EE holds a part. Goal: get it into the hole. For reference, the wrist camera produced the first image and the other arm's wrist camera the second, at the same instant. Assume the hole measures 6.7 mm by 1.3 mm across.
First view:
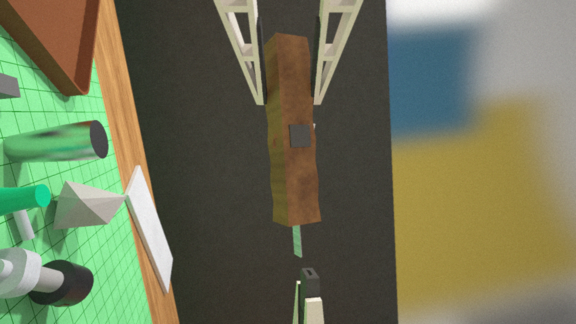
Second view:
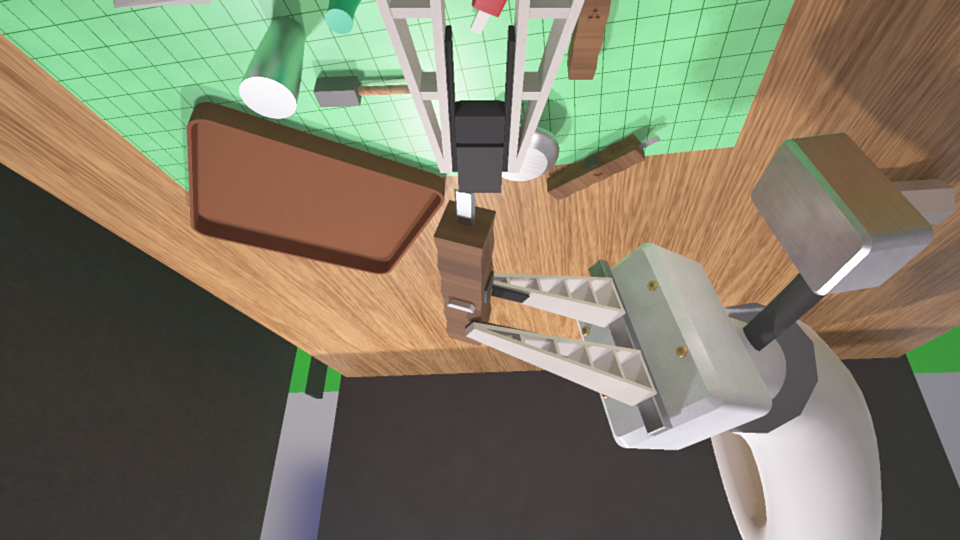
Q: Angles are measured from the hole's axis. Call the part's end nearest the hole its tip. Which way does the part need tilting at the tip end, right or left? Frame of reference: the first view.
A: Left
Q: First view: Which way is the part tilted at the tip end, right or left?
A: Right
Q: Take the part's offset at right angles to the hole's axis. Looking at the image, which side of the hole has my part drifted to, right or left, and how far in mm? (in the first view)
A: Left, 4 mm
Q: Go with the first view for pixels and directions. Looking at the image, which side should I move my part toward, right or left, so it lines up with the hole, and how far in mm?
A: Right, 4 mm
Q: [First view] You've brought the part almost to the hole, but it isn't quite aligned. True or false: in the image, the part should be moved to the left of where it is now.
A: False
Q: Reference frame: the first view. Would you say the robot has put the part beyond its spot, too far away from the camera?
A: Yes
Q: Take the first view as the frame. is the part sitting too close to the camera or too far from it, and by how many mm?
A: too far from the camera, 3 mm
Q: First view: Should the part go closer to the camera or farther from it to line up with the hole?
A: Closer
